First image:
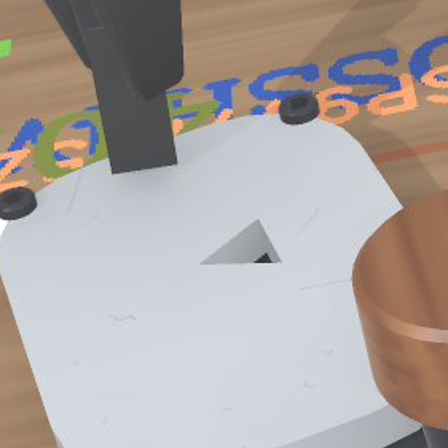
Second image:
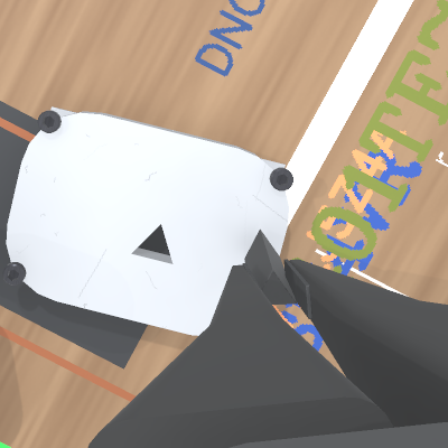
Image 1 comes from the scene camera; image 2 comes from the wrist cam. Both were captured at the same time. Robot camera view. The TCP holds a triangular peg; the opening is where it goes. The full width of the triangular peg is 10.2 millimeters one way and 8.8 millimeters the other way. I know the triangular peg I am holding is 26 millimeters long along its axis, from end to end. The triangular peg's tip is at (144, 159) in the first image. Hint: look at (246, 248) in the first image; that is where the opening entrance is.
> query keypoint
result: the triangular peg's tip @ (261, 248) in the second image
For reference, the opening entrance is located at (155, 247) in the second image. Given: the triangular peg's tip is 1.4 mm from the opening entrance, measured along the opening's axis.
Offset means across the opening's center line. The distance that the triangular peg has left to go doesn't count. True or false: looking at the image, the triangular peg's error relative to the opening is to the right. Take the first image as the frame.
False
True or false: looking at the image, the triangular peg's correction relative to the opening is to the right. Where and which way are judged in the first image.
True
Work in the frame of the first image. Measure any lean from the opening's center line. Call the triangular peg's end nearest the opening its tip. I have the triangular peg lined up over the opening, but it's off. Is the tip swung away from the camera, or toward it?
Away from the camera.
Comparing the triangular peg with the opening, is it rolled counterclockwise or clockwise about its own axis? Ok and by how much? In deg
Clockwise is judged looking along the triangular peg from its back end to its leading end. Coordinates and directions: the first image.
counterclockwise, 19°
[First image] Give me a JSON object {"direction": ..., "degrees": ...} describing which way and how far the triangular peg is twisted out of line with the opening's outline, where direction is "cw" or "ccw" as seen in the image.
{"direction": "ccw", "degrees": 19}
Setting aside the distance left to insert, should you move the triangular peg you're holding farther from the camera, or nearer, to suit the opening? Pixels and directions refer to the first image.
Nearer
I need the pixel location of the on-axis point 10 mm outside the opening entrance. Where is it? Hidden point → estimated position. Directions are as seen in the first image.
(231, 192)
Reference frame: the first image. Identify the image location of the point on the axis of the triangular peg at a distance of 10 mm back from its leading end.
(134, 105)
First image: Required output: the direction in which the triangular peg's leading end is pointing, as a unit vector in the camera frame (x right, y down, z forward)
[0.07, 0.81, 0.58]
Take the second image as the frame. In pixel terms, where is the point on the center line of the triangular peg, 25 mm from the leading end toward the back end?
(273, 290)
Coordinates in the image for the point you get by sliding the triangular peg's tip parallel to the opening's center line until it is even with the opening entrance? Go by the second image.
(260, 246)
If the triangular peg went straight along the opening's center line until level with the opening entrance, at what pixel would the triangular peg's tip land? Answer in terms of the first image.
(146, 167)
